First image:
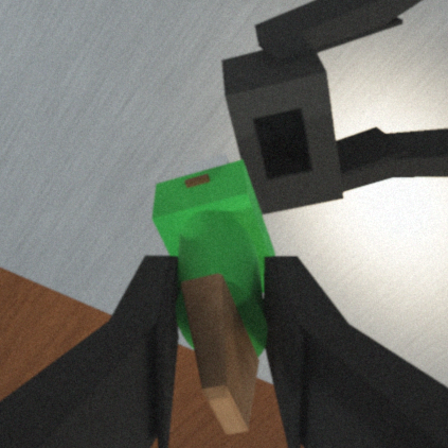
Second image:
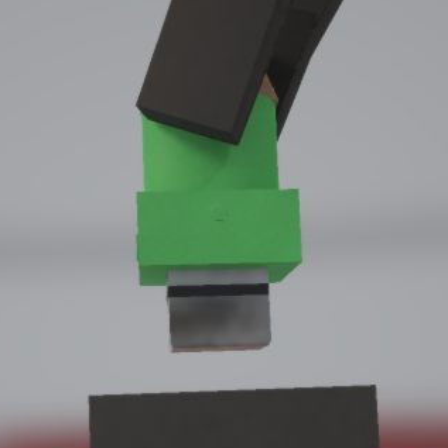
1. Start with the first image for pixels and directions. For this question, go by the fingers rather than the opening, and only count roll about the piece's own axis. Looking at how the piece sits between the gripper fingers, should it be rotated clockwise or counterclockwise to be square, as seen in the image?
Clockwise
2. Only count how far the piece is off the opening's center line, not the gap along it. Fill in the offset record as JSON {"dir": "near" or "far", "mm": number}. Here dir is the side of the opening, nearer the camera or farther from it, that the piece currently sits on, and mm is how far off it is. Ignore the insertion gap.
{"dir": "far", "mm": 3.6}
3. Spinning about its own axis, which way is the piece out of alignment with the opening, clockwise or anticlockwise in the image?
It's out anticlockwise.
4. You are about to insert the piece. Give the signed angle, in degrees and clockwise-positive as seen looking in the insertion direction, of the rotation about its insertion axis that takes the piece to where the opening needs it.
+4.3°
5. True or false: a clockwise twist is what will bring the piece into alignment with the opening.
True
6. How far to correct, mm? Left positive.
-17.9 mm
